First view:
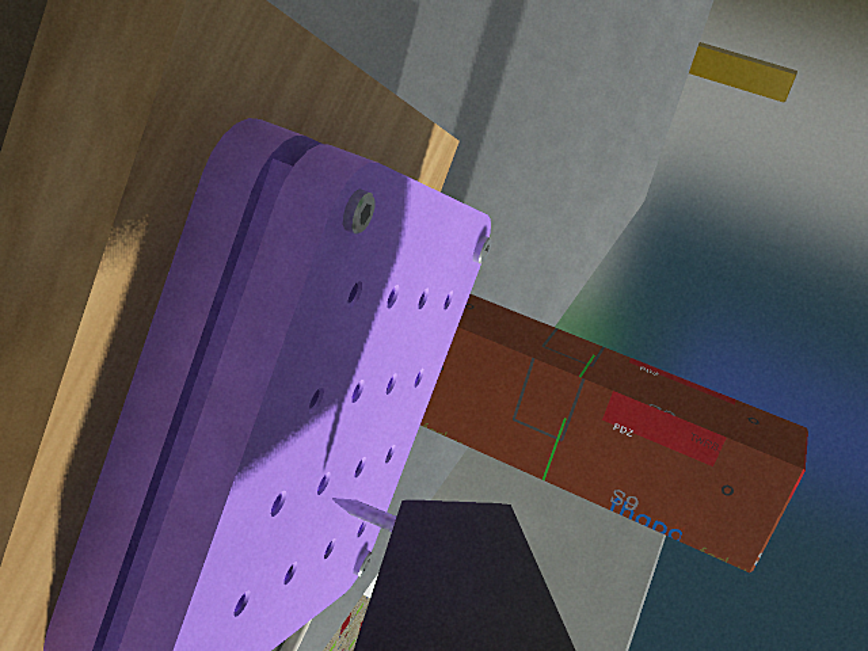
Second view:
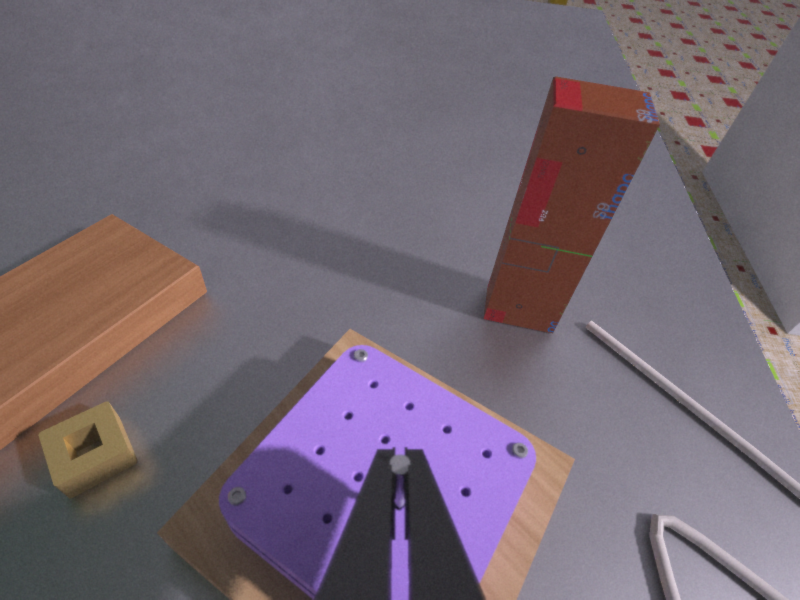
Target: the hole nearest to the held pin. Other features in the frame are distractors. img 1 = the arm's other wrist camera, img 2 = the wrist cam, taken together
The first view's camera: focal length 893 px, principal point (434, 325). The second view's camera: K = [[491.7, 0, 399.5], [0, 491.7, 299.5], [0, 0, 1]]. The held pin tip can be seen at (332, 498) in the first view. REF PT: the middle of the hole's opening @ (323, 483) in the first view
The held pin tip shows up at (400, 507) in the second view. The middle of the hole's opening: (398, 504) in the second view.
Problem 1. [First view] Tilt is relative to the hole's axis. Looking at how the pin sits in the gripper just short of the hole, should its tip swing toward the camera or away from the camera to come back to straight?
Its tip should swing 3° toward the camera.

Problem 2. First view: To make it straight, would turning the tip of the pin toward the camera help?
Yes

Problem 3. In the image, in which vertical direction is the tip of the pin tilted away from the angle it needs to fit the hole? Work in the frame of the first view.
Down

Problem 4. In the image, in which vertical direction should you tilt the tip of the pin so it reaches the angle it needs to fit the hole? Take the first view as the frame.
Up

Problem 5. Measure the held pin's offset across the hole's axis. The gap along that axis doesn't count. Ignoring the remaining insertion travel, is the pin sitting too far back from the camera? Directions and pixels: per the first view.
No.

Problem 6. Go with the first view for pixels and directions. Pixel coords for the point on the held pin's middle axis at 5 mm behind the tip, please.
(366, 512)

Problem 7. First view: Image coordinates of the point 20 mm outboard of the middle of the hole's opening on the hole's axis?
(459, 549)

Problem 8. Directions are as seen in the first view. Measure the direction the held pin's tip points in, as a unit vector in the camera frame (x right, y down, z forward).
[-0.90, -0.30, 0.30]

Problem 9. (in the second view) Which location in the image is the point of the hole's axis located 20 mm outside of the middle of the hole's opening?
(405, 474)

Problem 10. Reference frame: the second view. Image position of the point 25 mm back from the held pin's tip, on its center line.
(400, 466)

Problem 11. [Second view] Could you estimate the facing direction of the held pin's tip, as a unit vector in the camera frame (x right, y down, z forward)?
[0.00, 0.67, 0.74]

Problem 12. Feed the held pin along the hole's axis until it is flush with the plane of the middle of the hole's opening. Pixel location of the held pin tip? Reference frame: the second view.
(399, 510)

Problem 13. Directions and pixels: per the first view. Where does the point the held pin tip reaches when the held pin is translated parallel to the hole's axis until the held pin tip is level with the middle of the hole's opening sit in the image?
(318, 491)
